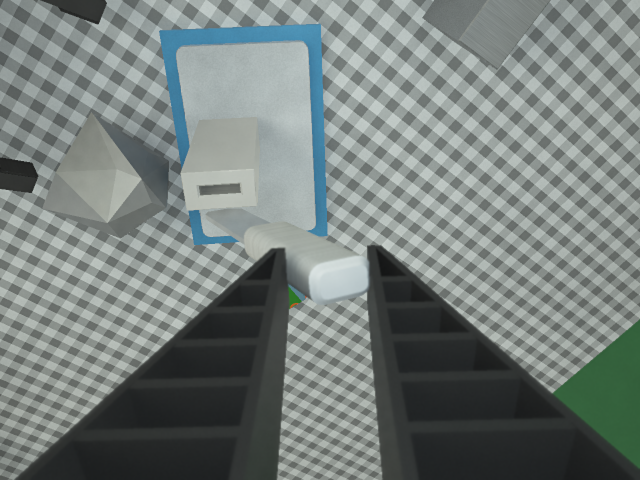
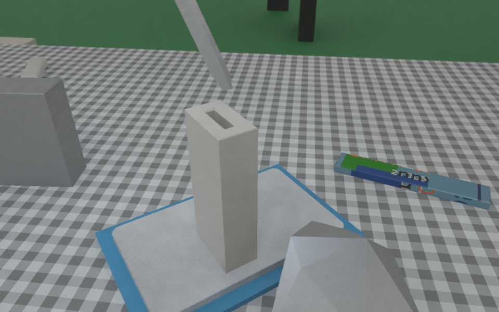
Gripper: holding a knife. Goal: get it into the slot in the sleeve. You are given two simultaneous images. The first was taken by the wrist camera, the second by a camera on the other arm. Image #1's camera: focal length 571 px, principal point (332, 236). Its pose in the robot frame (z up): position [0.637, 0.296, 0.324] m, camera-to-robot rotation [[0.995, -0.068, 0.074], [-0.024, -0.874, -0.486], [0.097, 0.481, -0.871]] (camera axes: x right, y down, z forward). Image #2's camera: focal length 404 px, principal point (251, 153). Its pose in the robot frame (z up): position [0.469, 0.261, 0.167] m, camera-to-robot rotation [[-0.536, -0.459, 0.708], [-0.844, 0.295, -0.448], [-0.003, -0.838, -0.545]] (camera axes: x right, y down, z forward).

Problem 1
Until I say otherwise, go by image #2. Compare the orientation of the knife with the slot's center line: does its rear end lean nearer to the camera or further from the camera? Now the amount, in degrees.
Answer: 12° further
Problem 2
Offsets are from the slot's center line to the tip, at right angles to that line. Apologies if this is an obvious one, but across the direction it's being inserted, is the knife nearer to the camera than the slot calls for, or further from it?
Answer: further
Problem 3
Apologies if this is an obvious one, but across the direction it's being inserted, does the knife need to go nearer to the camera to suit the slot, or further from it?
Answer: nearer
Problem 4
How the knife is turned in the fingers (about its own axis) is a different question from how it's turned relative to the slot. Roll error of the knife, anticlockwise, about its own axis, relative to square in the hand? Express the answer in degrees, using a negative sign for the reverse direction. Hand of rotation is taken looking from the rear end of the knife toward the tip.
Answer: 3
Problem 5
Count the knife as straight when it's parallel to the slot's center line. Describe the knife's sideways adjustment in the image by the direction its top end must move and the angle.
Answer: Right, 23°
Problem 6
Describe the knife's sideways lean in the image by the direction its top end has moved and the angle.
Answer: Left, 23°
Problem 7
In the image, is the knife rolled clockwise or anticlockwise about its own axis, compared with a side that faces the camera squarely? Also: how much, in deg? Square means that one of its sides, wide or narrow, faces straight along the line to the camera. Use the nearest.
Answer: 20° anticlockwise
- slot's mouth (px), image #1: (219, 190)
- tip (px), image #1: (219, 211)
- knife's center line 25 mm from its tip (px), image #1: (235, 220)
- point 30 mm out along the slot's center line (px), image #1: (214, 220)
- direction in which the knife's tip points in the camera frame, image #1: [-0.43, -0.18, 0.88]
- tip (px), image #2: (227, 88)
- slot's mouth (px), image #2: (219, 117)
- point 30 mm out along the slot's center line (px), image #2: (216, 49)
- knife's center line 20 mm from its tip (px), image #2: (205, 44)
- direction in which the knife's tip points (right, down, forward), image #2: [0.41, 0.84, 0.36]
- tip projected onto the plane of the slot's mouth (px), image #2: (228, 115)
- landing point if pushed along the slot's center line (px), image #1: (221, 198)
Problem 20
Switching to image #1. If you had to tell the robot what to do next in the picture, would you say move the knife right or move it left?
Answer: I'd say move it left.
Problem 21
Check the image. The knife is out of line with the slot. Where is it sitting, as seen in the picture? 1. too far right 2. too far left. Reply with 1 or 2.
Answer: 1
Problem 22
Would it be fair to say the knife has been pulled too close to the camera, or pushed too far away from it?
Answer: pushed
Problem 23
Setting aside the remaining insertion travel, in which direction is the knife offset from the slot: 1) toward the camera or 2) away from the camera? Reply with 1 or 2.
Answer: 2
